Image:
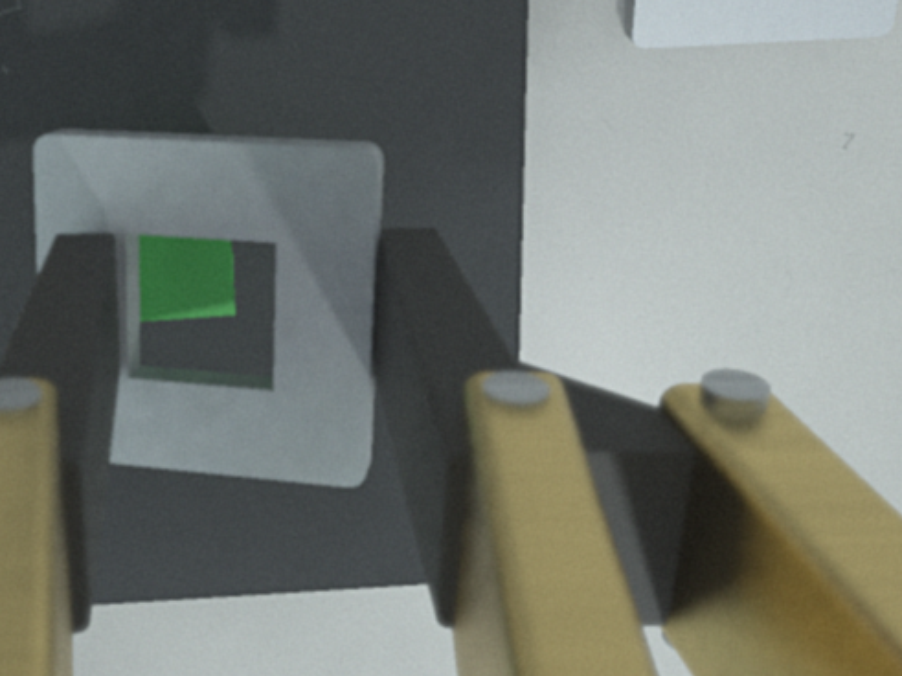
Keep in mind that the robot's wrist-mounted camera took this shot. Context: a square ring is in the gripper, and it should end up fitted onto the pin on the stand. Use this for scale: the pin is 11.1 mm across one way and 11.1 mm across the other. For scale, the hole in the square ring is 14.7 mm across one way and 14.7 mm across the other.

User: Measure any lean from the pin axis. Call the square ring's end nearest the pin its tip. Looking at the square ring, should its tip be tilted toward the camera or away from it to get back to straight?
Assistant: toward
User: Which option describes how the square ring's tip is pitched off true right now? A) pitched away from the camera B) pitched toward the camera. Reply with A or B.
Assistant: A
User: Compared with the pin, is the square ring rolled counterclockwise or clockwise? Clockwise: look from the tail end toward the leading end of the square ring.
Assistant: Clockwise
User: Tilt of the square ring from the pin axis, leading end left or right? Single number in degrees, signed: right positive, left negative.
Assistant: 14
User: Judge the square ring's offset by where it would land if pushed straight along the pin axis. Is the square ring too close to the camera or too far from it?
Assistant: Too close
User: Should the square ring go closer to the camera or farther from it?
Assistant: Farther
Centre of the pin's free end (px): [180, 271]
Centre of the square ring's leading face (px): [210, 301]
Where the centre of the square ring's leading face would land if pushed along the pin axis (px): [209, 257]
